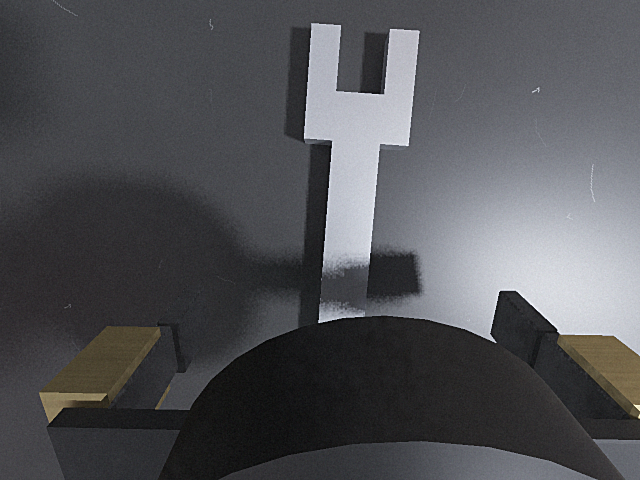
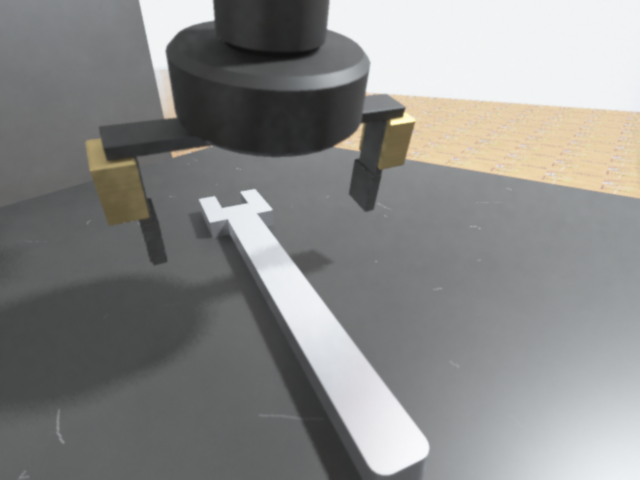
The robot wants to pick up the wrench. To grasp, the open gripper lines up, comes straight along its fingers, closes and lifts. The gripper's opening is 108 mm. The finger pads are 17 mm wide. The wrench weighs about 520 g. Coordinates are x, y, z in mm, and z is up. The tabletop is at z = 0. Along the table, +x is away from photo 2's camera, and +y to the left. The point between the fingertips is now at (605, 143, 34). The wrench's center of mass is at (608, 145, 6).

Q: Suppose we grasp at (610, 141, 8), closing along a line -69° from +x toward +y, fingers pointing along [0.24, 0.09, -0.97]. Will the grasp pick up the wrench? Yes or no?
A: Yes
